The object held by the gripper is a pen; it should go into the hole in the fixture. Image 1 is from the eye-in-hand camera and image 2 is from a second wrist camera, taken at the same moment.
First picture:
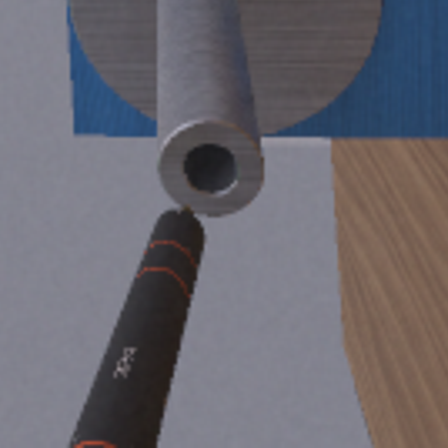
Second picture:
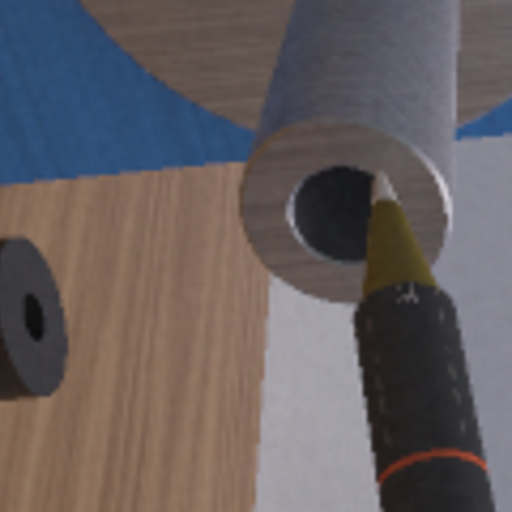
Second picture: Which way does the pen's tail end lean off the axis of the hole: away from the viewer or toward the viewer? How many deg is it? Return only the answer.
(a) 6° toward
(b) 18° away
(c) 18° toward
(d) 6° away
b

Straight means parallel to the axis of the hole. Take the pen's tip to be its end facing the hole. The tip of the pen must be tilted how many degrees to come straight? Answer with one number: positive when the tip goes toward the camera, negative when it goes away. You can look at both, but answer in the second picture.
-18°
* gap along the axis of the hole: 2.7 mm
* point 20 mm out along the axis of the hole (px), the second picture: (326, 345)

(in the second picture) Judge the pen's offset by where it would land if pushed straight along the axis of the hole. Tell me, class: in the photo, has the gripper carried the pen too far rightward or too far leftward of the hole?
It has carried it too far rightward.

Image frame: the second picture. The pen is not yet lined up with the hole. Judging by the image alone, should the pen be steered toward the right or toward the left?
Toward the left

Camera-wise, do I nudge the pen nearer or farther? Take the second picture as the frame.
farther

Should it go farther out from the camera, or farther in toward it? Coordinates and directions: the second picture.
Farther out from the camera, 5.9 mm.
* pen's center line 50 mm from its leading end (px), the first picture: (148, 334)
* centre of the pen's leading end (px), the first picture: (188, 206)
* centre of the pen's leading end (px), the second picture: (379, 174)
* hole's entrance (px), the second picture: (346, 217)
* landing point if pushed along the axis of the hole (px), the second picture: (381, 160)
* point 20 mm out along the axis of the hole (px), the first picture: (217, 256)
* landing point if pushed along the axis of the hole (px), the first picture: (188, 195)
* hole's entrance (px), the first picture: (210, 169)
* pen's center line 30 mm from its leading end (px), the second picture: (433, 483)

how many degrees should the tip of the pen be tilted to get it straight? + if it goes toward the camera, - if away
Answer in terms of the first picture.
+21°

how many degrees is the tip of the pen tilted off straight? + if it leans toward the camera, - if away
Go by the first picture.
-21°
